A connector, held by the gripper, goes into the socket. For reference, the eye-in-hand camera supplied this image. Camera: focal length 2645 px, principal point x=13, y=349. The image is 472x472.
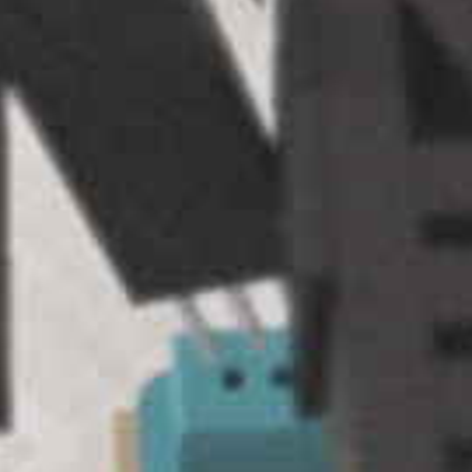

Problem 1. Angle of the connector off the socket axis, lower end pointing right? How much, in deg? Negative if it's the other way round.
+16

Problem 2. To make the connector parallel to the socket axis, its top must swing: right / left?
right

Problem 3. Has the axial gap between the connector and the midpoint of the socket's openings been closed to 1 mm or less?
no

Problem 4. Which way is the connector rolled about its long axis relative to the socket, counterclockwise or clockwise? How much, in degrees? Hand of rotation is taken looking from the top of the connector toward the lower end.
0°
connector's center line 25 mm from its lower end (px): x=101, y=27
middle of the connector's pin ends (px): x=260, y=342

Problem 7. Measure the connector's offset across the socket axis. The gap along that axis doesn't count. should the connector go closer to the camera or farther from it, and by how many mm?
farther from the camera, 1.1 mm
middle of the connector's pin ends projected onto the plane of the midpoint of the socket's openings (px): x=258, y=395
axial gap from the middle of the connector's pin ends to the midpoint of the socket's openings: 5.5 mm
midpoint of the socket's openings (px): x=284, y=376
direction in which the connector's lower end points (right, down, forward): [0.34, 0.53, 0.78]

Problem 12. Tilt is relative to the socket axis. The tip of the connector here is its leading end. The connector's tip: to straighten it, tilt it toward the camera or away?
Away, by 4°.
